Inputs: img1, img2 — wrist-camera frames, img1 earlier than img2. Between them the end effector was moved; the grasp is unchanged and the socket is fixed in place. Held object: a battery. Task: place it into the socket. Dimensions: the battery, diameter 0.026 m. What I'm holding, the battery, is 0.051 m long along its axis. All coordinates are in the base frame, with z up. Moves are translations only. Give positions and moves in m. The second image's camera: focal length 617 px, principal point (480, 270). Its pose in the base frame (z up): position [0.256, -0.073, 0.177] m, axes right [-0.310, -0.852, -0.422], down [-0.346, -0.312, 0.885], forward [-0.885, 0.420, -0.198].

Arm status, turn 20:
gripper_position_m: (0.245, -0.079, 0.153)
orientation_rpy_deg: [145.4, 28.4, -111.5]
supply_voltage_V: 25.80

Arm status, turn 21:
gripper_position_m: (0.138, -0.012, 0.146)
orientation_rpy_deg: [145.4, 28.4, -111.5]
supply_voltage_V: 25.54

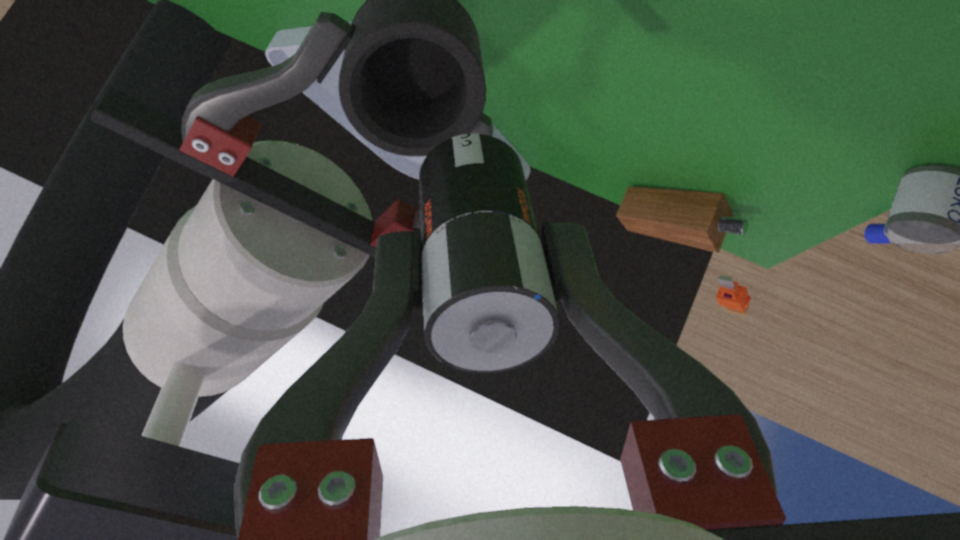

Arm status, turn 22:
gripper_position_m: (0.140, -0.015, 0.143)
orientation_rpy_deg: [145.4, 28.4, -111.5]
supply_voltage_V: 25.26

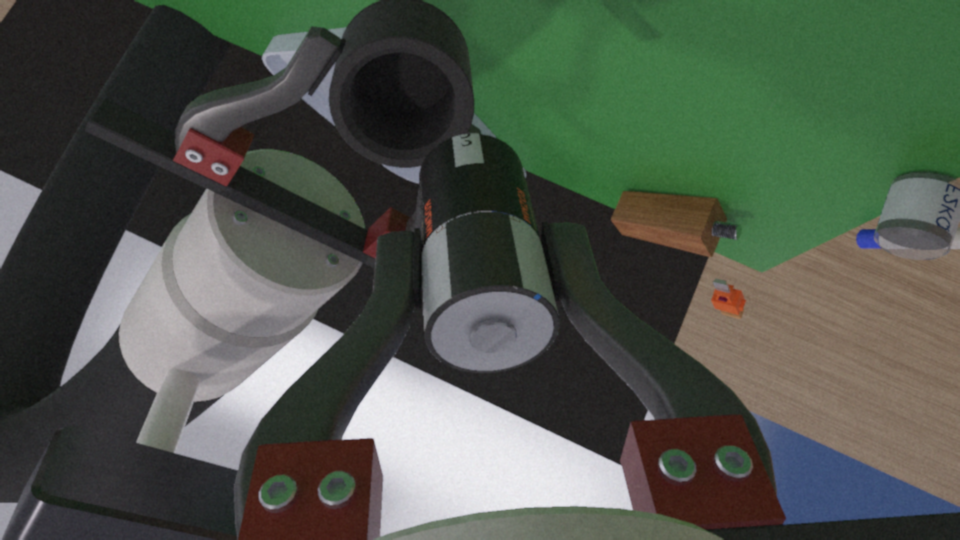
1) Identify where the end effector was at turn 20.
(0.245, -0.079, 0.153)
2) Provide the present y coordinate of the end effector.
-0.015
